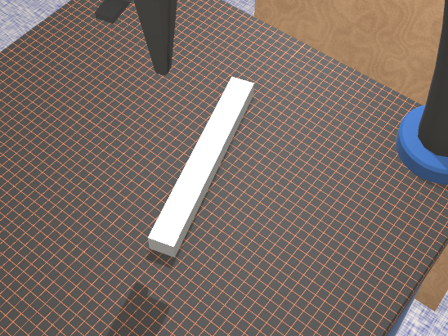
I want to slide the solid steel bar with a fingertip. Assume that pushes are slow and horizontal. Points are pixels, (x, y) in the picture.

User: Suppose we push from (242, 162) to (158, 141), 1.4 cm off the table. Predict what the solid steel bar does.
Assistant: It slides, and turns counterclockwise by about 20° (seen from above).
